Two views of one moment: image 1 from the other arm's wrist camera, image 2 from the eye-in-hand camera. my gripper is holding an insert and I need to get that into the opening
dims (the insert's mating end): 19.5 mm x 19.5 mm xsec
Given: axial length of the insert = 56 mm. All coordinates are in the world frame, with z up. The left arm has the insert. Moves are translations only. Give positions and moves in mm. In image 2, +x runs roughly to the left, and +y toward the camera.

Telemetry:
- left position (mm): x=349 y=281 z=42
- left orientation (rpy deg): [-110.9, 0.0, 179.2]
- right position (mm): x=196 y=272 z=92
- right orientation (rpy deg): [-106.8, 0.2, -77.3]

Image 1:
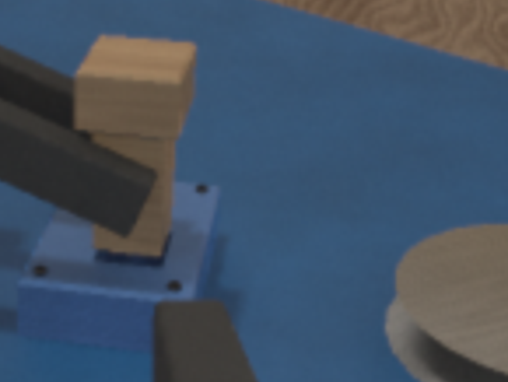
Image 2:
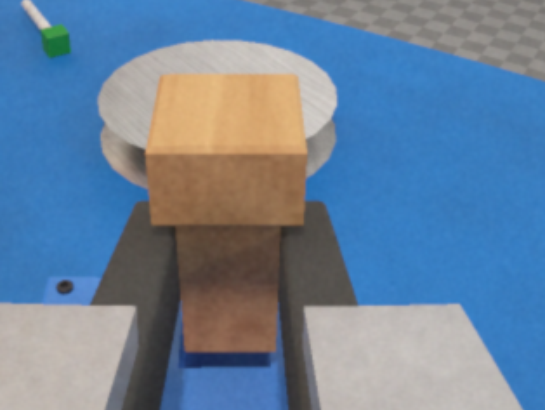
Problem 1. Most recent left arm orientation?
[-110.9, 0.0, 179.2]
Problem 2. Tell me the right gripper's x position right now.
196 mm
